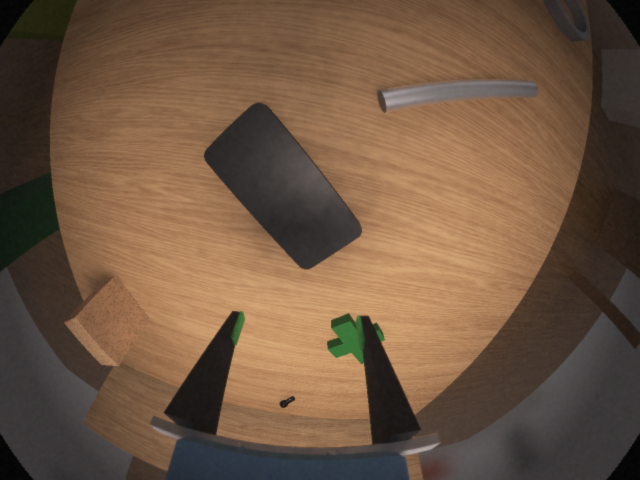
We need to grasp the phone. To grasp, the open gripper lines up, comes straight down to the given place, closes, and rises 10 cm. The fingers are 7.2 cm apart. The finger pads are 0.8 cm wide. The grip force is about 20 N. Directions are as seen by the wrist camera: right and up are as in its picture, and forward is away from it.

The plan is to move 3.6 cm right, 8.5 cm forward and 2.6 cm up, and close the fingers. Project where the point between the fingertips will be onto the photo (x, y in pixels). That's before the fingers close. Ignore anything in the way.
(343, 263)

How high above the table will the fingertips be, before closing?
0.7 cm

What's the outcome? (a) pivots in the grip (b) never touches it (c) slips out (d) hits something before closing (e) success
d
